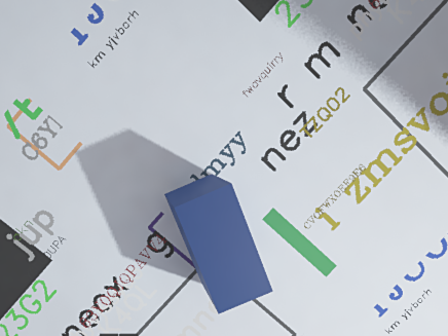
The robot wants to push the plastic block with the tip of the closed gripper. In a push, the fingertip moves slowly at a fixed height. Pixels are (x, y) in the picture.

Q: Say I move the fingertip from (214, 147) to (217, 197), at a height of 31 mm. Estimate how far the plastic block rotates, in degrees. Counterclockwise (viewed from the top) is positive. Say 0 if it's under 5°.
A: 0
